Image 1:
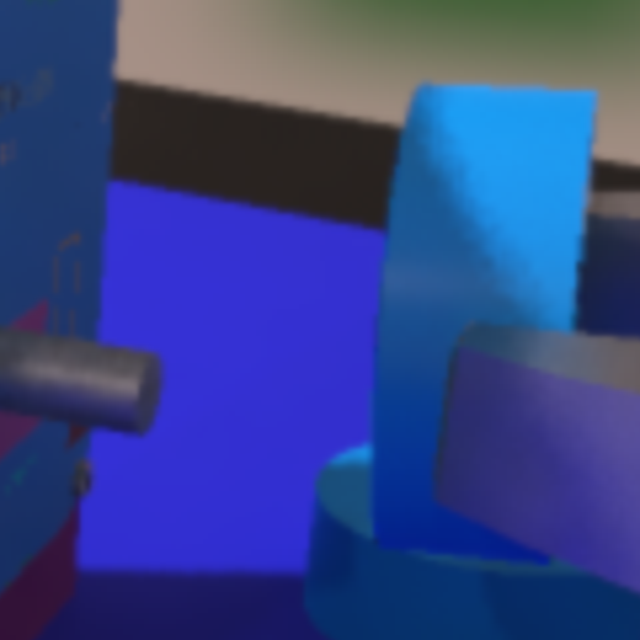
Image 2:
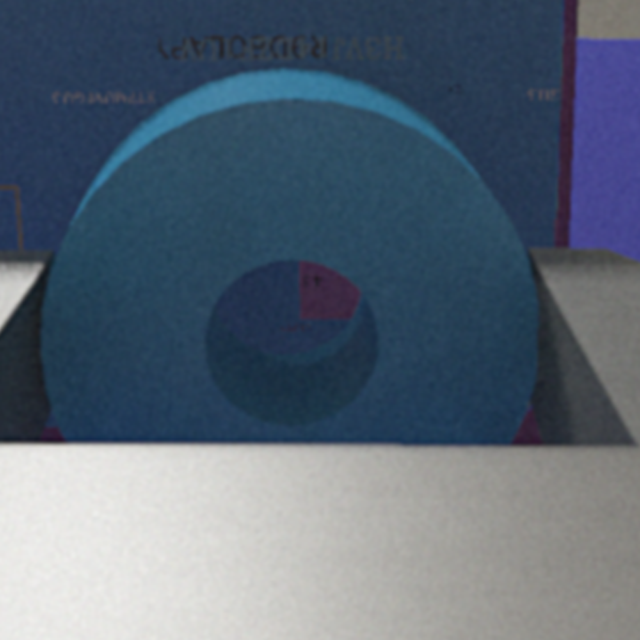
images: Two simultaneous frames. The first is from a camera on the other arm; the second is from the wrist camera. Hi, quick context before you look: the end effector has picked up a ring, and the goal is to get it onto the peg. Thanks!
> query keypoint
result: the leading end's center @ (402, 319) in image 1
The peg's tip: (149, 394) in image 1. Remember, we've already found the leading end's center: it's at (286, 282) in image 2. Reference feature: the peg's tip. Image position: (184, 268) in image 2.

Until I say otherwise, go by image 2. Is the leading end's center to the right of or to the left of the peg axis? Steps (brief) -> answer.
Leading end at (286, 282), peg at (184, 268)
Gap along the axis ≈ 22.4 mm
Pushed straight on, it lands at (292, 213)
Its miss has a component of 94.6 px to the right
Scale that way ≈ 7.73 px/mm
Offset = 94.6 / 7.73 = 12.2 mm
Answer: right

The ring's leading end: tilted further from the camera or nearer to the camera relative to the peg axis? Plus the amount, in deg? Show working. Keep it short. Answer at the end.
If it were straight, the ring would be seen about 23° from end-on
It's seen about 19° from end-on
Its tail end leans 23 - 19 = 4° nearer to the camera, so its leading end points further from the camera
Answer: 4° further

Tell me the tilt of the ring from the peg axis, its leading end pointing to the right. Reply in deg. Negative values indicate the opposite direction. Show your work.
Leading end at (286, 282)
10 mm back along its center line: (289, 315)
If it were straight, that would be at (282, 321)
The difference has a component of 5.1 px to the right
At about 9.84 px/mm, that's 5.1 / 9.84 = 0.5 mm
Its tail end leans asin(0.5 / 10) = 3° that way, so its leading end points to the left
Answer: -3

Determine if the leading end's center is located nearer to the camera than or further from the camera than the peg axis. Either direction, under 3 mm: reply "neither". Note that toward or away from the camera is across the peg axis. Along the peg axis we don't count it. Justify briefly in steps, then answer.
Image 2: leading end at (286, 282), peg at (184, 268)
Image 1: leading end at (402, 319), peg at (149, 394)
Let g be the gap along the axis, d the offset away from image 2's camera, and s the offset to the right in image 2
s ≈ 12.2 mm
In image 2 it looks -1.8 mm out along the axis: 0.4 g + 0.91 d - 0.09 s = -1.8
In image 1 it looks 24.4 mm out along the axis: 0.96 g + 0.03 d + 0.26 s = 24.4
Solving: g = 22.4 mm, d = -10.6 mm
Answer: nearer
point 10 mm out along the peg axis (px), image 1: (244, 411)
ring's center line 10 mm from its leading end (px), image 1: (499, 326)
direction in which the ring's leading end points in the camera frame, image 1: [-0.97, -0.10, 0.21]
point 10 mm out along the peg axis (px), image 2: (174, 300)
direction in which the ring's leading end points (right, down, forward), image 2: [-0.03, -0.15, 0.99]
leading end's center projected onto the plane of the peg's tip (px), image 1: (195, 287)

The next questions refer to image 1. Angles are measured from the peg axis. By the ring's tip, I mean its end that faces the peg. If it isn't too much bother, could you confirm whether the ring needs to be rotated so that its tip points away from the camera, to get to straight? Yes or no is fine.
Yes

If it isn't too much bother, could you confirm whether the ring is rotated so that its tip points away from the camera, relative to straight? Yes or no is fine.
No
